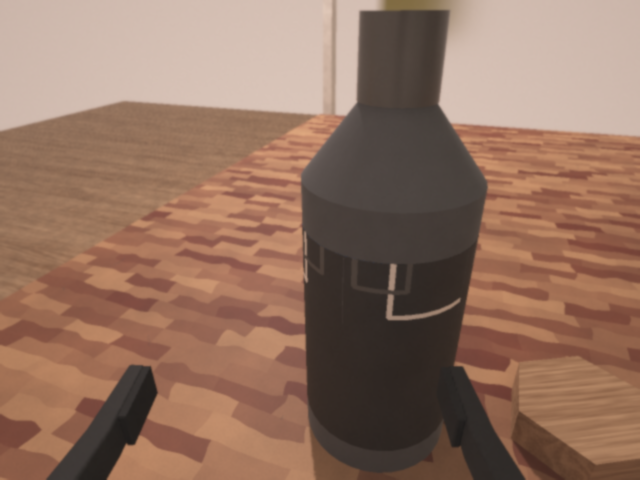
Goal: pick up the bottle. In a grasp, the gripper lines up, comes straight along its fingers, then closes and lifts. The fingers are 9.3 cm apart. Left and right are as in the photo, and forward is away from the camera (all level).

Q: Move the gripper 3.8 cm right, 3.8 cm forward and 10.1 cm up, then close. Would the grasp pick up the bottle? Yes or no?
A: No
